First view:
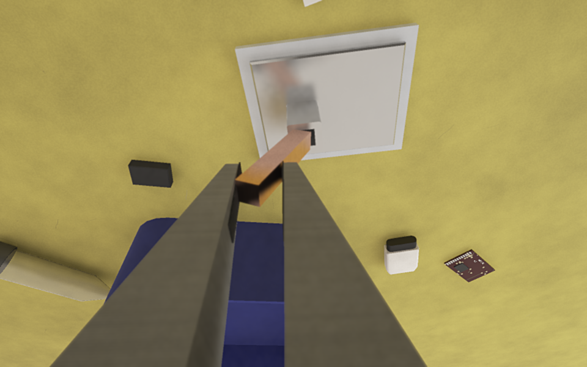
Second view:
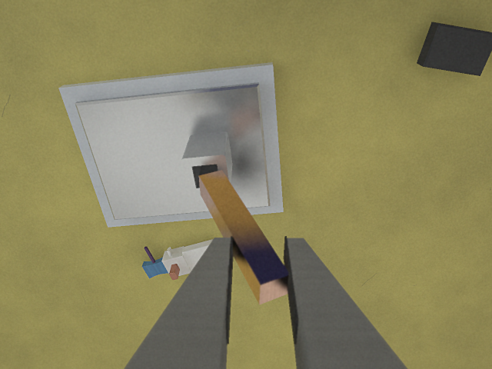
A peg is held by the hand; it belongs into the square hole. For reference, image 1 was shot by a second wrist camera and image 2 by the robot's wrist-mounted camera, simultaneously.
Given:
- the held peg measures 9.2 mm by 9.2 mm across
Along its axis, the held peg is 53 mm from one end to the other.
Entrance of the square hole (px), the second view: (206, 176)
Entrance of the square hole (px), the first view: (305, 138)
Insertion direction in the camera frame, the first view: [-0.03, -0.65, 0.76]
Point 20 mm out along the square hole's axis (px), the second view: (200, 204)
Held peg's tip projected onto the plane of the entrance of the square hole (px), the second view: (211, 178)
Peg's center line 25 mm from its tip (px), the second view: (236, 225)
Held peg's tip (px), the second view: (211, 182)
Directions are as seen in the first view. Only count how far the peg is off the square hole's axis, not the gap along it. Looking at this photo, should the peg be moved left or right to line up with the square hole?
It should be moved right.
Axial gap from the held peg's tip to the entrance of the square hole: 2.8 mm
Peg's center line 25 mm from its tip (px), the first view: (280, 160)
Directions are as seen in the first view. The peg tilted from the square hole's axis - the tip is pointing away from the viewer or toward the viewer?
Away
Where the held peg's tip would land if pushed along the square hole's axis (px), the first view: (301, 136)
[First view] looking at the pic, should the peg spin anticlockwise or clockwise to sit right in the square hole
anticlockwise
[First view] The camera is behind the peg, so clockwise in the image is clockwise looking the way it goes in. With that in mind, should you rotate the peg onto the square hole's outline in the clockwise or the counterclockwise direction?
Rotate it in the counterclockwise direction.
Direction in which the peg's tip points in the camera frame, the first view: [0.38, -0.48, 0.79]
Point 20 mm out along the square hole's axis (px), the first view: (308, 162)
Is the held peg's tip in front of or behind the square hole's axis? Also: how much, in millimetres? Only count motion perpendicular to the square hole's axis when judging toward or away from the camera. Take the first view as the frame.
1.3 mm in front
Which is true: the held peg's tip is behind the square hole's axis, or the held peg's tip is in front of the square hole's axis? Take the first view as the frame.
In front
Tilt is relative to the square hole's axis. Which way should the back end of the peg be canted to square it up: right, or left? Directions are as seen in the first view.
It should be canted right.
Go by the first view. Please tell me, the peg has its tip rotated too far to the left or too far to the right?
Too far to the right.
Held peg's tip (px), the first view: (301, 139)
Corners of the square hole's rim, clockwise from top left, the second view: (191, 166), (217, 163), (220, 186), (196, 188)
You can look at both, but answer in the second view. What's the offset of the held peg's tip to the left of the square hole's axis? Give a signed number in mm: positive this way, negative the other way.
-2.2
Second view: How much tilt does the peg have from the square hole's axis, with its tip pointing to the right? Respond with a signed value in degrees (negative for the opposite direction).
-26
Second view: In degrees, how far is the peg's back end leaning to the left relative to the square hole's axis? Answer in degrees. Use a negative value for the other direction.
-26
